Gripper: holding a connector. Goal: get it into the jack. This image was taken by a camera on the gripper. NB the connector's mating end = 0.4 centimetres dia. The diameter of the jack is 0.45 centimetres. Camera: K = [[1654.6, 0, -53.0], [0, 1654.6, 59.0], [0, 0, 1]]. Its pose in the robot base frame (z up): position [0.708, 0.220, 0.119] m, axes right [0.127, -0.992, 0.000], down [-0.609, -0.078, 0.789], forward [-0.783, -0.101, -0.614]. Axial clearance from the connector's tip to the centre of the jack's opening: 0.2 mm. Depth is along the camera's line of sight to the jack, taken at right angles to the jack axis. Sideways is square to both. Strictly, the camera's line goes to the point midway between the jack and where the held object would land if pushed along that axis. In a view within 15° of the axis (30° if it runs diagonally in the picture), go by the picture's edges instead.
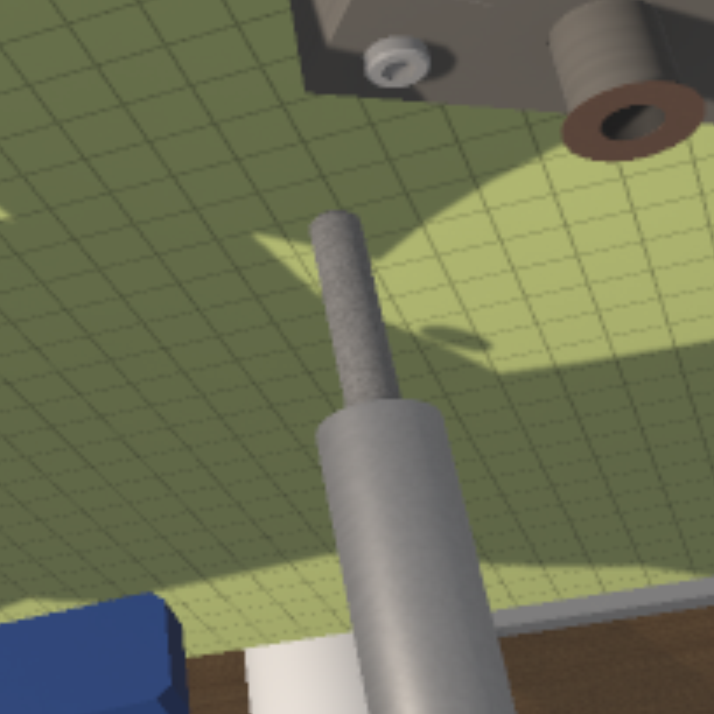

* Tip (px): (333,219)
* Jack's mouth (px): (632,122)
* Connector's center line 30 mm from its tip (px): (415,592)
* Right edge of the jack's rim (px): (665,115)
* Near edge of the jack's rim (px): (630,105)
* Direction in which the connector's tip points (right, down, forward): [-0.03, -0.77, 0.64]
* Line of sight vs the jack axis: 57°
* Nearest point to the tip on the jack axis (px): (633,124)
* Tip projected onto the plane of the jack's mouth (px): (333,217)

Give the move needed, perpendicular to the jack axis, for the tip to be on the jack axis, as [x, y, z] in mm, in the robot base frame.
[15.0, -17.5, 0.0]

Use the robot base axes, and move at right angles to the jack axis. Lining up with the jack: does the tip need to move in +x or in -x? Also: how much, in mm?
+x, 15.0 mm

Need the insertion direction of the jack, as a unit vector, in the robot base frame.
[0.00, 0.00, -1.00]

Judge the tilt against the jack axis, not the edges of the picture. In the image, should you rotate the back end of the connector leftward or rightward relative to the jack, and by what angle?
Leftward, 2°

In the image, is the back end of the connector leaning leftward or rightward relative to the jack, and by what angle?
Rightward, 2°

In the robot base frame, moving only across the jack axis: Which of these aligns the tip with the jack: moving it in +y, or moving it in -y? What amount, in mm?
-y, 17.5 mm

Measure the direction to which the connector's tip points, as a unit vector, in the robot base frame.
[-0.04, 0.03, -1.00]

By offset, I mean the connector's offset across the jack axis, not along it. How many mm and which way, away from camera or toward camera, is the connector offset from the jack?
4.9 mm away from the camera.

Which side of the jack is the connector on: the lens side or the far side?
the far side
